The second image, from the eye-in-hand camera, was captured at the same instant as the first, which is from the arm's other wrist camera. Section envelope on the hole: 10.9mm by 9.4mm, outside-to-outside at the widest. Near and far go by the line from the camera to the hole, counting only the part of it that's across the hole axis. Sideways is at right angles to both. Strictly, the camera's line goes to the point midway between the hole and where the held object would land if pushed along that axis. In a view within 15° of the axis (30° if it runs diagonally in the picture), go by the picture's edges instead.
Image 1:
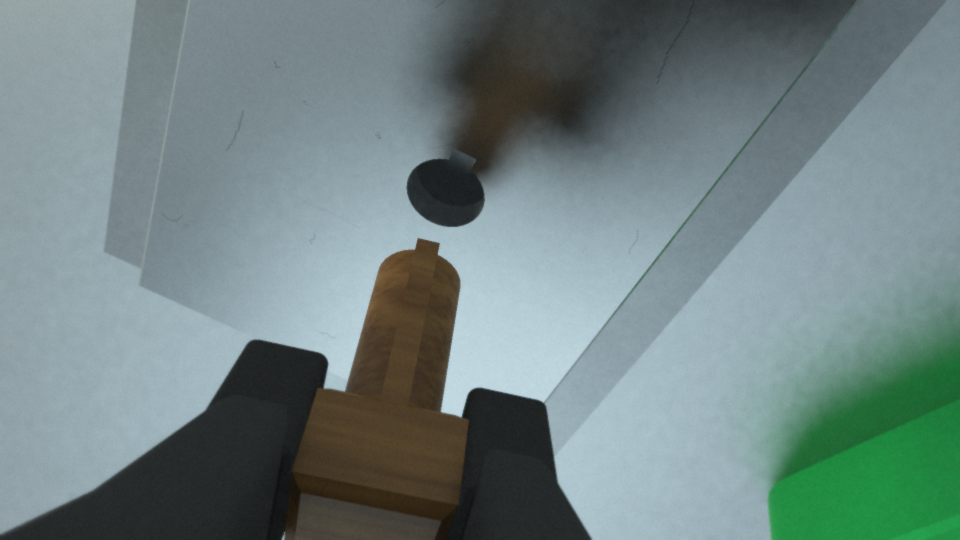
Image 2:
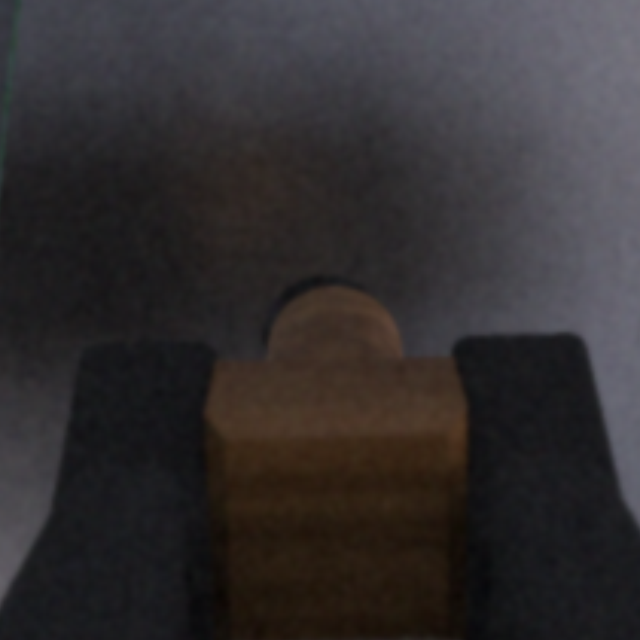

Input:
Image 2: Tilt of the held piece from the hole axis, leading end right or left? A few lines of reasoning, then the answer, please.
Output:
Leading end at (334, 349)
30 mm back along its center line: (338, 533)
If it were straight, that would be at (416, 545)
The difference has a component of 67.8 px left
At about 20.41 px/mm, that's 67.8 / 20.41 = 3.3 mm
Its rear end leans asin(3.3 / 30) = 6° that way, so its leading end points right
Final answer: right
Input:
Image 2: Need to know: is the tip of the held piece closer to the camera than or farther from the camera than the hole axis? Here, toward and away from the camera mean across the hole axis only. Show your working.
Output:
Image 2: leading end at (334, 349), hole at (323, 334)
Image 1: leading end at (419, 279), hole at (445, 193)
Let g be the gap along the axis, d the offset away from image 2's camera, and s the offset to the right in image 2
s ≈ 0.3 mm
In image 2 it looks 1.2 mm out along the axis: 0.34 g + 0.94 d = 1.2
In image 1 it looks 9.5 mm out along the axis: 0.59 g - 0.71 d + 0.39 s = 9.5
Solving: g = 12.2 mm, d = -3.1 mm
Final answer: closer
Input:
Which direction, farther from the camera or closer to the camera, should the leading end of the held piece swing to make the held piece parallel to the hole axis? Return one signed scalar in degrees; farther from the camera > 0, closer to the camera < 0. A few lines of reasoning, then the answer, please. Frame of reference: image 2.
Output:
Leading end at (334, 349)
30 mm back along its center line: (338, 533)
If it were straight, that would be at (416, 545)
The difference has a component of 39.3 px closer to the camera
At about 18.42 px/mm, that's 39.3 / 18.42 = 2.1 mm
Its rear end leans asin(2.1 / 30) = 4° that way, so its leading end points farther from the camera
Final answer: -4
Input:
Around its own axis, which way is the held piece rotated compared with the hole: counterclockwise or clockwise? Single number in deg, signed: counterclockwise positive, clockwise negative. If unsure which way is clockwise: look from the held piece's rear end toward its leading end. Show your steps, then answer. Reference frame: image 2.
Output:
Across its leading end, its midline runs from (269, 350) to (399, 347)
Matched to the hole, that would run from (269, 339) to (399, 358)
So it's rolled about 10° counterclockwise
Final answer: 10
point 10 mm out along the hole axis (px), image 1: (423, 243)
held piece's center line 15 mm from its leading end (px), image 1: (396, 387)
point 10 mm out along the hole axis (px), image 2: (341, 378)
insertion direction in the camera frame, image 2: [-0.15, -0.24, 0.96]
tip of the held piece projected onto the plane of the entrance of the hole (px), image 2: (312, 297)
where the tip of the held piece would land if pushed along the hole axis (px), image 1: (446, 215)
